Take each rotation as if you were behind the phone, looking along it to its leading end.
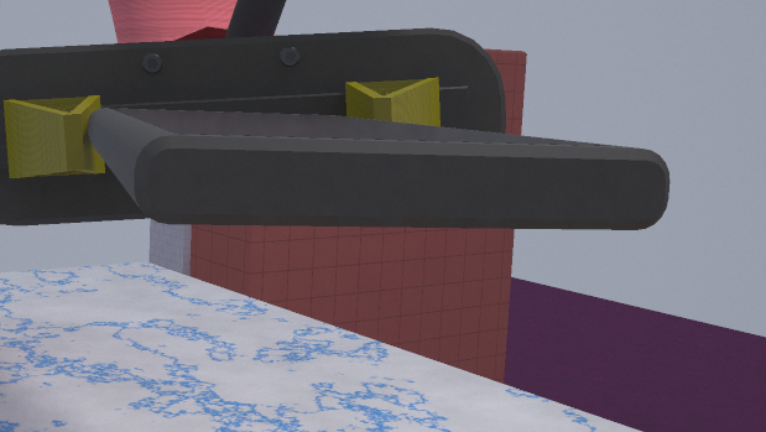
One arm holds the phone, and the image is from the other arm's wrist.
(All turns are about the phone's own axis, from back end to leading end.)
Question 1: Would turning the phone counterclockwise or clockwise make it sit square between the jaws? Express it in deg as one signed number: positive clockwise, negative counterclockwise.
5.1
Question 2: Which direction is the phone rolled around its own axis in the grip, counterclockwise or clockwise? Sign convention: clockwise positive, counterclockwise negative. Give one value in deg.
-5.1
